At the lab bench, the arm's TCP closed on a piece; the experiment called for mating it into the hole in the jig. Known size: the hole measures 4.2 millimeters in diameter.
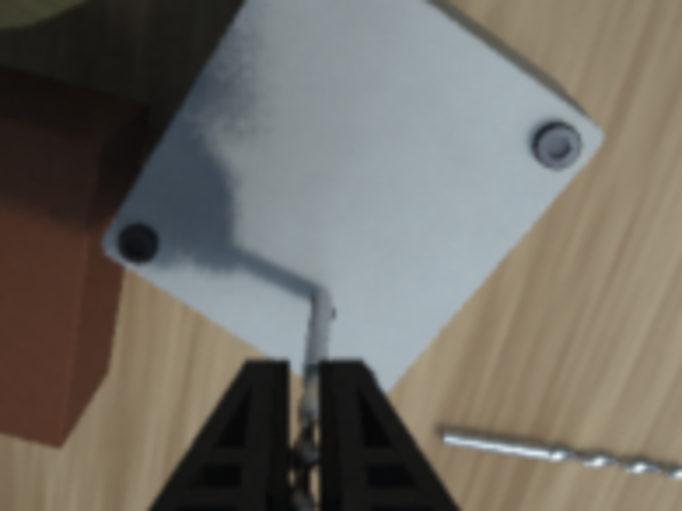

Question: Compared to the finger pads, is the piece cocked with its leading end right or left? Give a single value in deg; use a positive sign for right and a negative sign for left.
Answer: 4

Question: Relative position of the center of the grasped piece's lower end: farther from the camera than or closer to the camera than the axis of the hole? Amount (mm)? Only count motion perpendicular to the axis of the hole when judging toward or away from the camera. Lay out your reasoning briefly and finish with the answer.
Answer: Leading end at [322, 298], hole at [321, 313]
Gap along the axis ≈ 0.5 mm
Pushed straight in, it lands at [322, 297]
Its miss has a component of 15.3 px closer to the camera
Scale that way ≈ 5.42 px/mm
Offset = 15.3 / 5.42 = 2.8 mm
So: 2.8 mm closer
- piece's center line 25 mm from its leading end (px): [313, 381]
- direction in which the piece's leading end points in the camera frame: [0.06, -0.41, 0.91]
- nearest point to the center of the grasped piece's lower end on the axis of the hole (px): [321, 314]
